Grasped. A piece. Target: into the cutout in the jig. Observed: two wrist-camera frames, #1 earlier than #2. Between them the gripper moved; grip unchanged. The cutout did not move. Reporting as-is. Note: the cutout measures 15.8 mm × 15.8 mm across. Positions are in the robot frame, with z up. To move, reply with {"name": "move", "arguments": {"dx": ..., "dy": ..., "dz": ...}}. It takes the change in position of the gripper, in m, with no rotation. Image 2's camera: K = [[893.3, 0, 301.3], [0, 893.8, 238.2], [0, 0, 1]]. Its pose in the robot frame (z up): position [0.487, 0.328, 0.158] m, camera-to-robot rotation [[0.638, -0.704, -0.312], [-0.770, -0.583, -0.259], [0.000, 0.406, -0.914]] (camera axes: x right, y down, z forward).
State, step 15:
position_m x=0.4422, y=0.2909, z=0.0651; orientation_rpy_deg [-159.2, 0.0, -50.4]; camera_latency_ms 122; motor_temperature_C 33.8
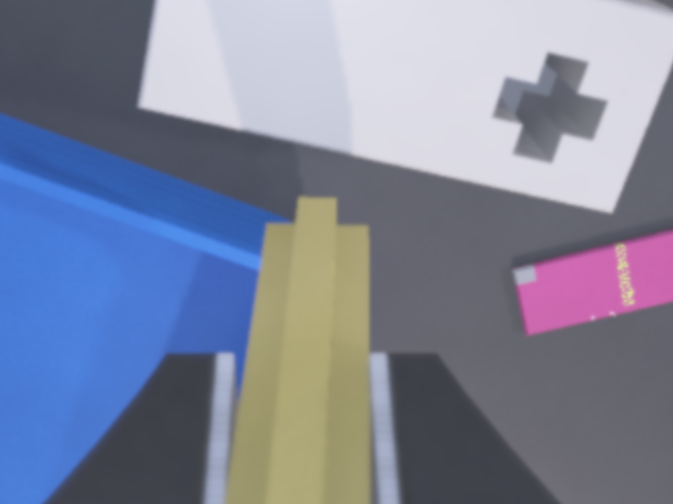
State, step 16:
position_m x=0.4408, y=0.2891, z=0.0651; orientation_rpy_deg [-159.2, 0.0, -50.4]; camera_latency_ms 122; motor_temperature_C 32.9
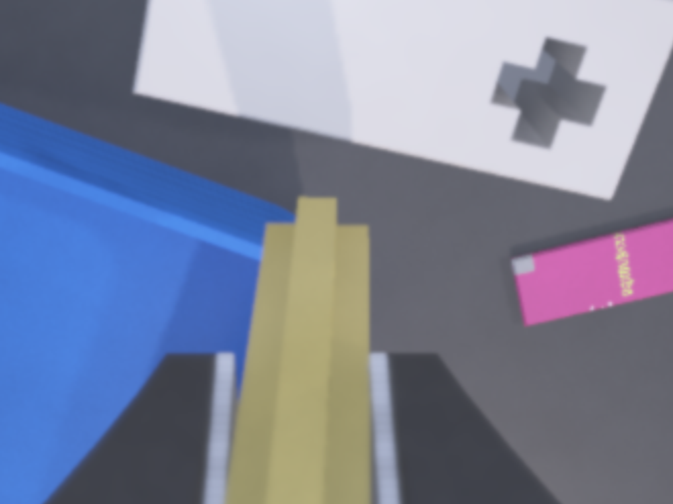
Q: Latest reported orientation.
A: [-159.2, 0.0, -50.4]
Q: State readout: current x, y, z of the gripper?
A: x=0.4408, y=0.2891, z=0.0651
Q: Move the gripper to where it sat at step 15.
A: {"name": "move", "arguments": {"dx": 0.0014, "dy": 0.0018, "dz": 0.0000}}
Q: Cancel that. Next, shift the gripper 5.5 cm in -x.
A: {"name": "move", "arguments": {"dx": -0.0550, "dy": 0.0000, "dz": 0.0000}}
